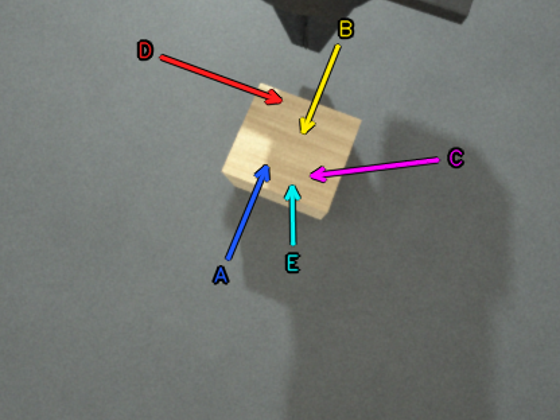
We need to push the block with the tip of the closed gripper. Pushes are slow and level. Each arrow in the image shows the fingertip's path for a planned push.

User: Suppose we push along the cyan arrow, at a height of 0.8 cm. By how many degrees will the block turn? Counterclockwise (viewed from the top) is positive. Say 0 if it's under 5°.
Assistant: 0
